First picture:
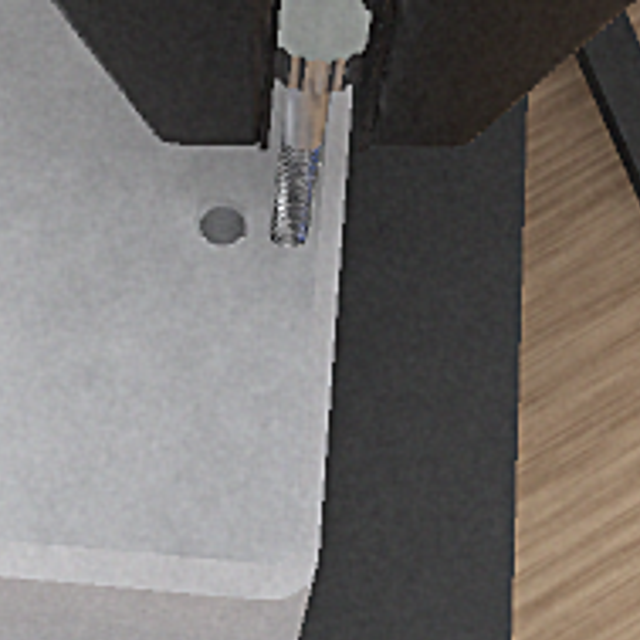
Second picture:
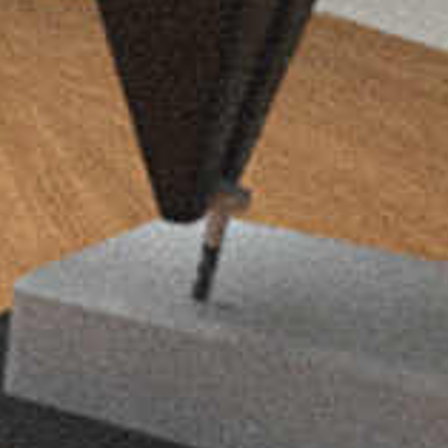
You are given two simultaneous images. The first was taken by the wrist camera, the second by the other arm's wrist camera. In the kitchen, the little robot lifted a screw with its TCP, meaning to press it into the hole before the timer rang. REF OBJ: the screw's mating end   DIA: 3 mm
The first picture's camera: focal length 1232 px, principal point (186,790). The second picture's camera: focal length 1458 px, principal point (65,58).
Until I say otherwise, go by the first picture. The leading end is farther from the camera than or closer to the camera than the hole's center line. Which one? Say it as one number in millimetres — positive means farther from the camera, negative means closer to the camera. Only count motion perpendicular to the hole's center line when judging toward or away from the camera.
-2

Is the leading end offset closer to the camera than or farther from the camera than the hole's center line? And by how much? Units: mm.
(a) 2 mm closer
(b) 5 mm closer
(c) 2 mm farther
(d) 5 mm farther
a

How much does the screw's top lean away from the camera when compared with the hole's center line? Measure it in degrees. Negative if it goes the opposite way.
+8

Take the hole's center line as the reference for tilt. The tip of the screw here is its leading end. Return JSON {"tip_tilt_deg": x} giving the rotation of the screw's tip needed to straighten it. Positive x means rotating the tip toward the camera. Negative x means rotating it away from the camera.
{"tip_tilt_deg": -8}

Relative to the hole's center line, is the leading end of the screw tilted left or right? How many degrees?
1° left
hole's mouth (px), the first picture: (222,222)
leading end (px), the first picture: (288,235)
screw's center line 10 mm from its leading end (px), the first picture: (305,118)
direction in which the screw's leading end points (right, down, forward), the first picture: [-0.04, 0.39, 0.92]
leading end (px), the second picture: (198,299)
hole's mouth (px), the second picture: (223,305)
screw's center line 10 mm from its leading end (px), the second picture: (215,233)
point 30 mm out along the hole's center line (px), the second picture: (247,100)
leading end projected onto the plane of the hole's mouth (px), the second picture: (197,310)
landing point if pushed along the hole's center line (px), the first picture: (286,249)

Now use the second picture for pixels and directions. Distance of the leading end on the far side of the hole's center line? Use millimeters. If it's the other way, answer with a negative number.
-4

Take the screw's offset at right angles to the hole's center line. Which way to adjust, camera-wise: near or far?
Far.

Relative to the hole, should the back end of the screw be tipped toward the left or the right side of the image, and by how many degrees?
Toward the left side, 7 degrees

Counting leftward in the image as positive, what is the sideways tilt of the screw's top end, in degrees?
-7°
